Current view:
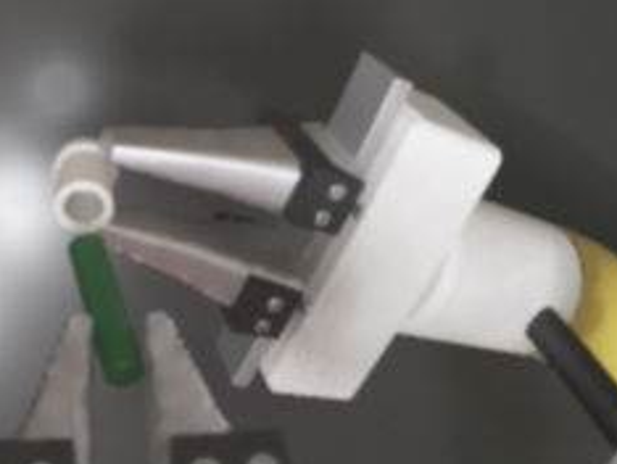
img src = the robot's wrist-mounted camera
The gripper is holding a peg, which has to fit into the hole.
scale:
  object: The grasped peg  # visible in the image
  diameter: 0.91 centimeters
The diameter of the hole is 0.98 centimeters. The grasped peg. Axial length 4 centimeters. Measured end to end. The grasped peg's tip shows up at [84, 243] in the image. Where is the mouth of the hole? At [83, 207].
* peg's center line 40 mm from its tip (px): [126, 376]
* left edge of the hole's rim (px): [63, 207]
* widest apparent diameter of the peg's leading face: 28 px
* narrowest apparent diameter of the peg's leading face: 19 px
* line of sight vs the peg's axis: 46 degrees
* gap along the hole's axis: 4.7 mm
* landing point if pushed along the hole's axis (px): [85, 233]
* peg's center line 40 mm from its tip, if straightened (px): [81, 350]

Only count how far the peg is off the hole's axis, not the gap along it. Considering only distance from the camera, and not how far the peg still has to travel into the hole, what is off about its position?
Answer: It is too far from the camera

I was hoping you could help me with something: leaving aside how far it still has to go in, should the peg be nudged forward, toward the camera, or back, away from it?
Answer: forward

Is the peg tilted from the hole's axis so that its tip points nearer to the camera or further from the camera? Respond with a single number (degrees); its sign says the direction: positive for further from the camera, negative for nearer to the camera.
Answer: -13

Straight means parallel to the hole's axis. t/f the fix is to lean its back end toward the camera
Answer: true
